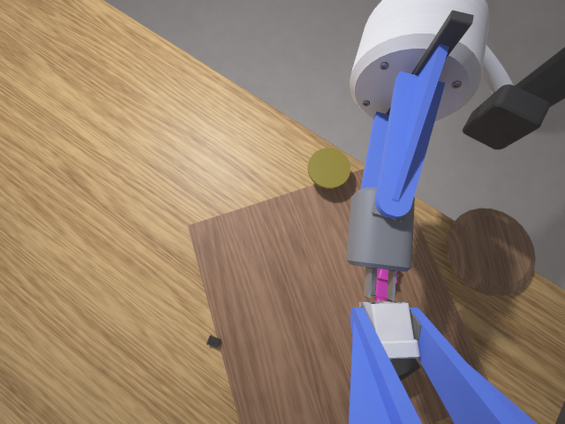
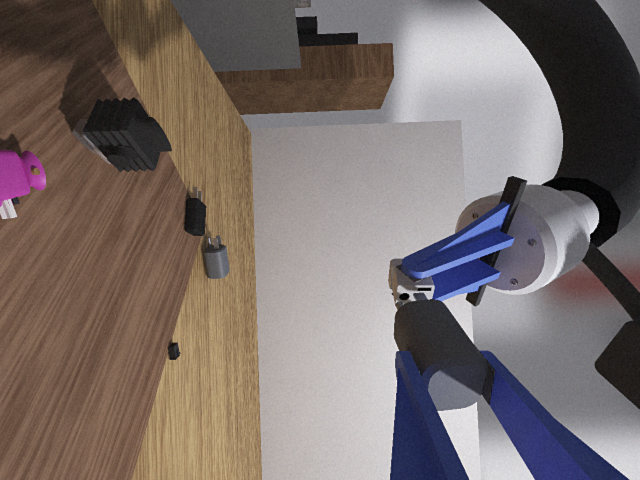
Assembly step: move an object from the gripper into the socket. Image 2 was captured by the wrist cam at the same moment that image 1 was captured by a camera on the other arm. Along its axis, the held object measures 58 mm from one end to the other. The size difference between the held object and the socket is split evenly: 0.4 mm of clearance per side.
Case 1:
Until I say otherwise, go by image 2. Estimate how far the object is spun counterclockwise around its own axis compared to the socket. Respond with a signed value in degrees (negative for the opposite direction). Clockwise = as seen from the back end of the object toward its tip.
1
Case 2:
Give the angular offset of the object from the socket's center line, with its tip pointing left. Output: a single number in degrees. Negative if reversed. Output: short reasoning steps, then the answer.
Tip at (408, 302)
50 mm back along its center line: (446, 373)
If it were straight, that would be at (428, 383)
The difference has a component of 20.5 px right
At about 2.3 px/mm, that's 20.5 / 2.3 = 8.9 mm
Its back end leans asin(8.9 / 50) = 10° that way, so its tip points left
=> 10
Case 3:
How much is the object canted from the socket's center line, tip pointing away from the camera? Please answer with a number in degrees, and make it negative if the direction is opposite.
5
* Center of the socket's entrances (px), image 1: (382, 302)
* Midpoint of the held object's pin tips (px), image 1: (375, 296)
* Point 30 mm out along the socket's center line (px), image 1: (375, 246)
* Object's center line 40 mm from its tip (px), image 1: (379, 224)
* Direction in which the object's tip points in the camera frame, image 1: [-0.12, 0.98, -0.15]
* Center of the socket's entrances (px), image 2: (414, 296)
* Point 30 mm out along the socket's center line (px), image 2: (425, 338)
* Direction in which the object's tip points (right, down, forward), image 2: [-0.07, -0.44, 0.90]
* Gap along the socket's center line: 2.9 mm
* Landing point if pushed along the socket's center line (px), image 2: (407, 299)
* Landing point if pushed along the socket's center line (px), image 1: (375, 302)
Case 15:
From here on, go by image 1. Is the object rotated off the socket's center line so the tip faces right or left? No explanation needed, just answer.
Left
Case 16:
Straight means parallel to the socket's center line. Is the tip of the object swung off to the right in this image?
No.
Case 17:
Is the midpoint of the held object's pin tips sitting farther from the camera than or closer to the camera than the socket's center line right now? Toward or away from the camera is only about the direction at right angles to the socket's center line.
Farther
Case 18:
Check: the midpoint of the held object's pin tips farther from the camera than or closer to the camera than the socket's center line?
Farther
